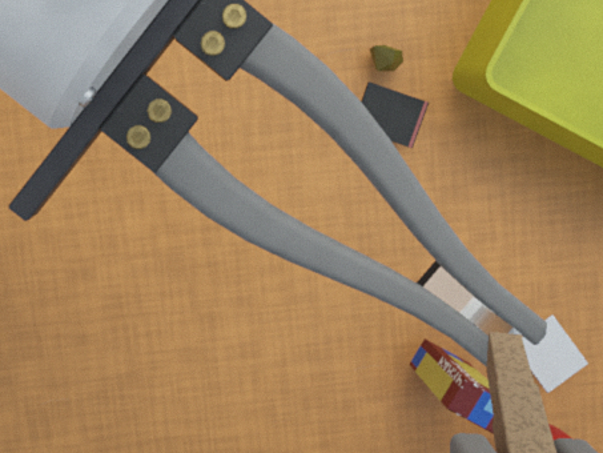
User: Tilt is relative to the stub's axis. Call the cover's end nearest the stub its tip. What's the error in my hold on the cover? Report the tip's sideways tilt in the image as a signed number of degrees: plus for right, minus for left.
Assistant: 10°
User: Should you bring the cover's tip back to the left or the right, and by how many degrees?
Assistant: The left, 10°
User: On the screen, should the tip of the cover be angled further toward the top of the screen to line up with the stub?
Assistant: No
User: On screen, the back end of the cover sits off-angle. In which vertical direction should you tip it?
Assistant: Up
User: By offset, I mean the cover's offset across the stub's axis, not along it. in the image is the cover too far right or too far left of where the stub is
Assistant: too far left
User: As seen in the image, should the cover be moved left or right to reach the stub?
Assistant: Right
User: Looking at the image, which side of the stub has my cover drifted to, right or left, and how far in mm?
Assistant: Left, 4.9 mm
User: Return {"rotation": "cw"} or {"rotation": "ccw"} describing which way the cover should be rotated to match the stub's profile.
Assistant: {"rotation": "cw"}
